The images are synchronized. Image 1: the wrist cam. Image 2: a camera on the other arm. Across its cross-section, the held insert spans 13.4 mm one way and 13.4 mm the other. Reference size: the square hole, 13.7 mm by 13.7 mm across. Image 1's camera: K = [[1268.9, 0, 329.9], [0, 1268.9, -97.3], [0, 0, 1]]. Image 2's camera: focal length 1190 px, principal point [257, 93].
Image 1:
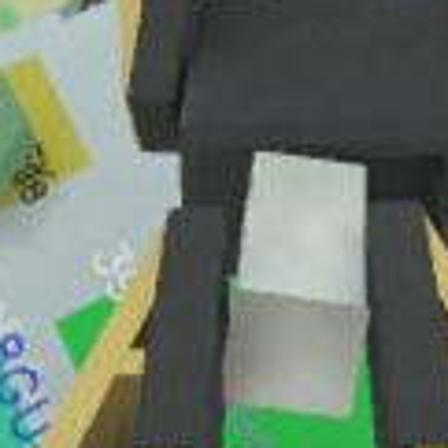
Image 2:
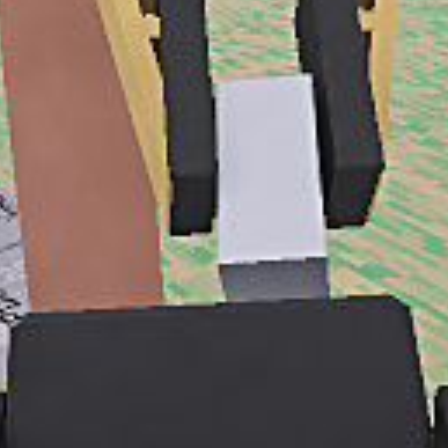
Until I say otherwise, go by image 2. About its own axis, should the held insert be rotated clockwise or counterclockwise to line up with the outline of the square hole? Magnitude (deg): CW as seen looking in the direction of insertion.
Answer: 9.0° counterclockwise
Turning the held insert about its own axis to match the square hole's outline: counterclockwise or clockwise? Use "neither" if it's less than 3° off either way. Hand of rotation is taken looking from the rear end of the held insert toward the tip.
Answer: counterclockwise
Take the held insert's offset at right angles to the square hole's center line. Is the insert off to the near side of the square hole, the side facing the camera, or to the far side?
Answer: near
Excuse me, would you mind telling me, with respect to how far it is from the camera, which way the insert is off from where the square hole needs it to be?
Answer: Too near the camera
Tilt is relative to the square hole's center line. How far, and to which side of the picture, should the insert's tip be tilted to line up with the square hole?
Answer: 2.9° to the right
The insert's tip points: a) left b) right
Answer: a
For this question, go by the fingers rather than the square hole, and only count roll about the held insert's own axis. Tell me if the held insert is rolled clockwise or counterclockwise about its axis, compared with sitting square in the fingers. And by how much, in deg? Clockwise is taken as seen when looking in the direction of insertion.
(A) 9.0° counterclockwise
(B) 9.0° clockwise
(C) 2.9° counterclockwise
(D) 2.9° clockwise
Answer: B
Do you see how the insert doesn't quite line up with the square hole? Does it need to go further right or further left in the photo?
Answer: It needs to go further left.
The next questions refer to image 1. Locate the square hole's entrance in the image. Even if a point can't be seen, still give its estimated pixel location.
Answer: [387, 206]
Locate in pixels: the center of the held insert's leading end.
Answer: [302, 207]
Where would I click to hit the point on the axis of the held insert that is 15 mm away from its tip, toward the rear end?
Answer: [297, 282]
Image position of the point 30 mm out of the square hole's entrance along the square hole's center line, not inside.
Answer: [410, 366]
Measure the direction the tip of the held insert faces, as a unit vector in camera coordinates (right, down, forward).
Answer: [0.02, -0.31, 0.95]
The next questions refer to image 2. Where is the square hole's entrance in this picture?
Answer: [193, 333]
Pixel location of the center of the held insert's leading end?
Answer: [275, 283]
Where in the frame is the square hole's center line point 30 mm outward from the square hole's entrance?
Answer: [180, 130]
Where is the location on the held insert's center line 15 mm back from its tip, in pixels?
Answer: [269, 180]
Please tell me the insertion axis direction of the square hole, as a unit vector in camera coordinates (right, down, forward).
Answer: [0.09, 0.83, -0.56]
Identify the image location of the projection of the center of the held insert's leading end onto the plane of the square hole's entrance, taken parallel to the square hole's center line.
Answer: [279, 319]
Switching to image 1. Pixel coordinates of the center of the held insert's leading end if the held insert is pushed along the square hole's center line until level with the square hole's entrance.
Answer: [302, 186]
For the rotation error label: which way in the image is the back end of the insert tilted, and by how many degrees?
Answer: Left, 2.8°
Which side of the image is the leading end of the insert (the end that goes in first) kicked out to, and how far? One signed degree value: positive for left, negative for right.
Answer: -2.8°
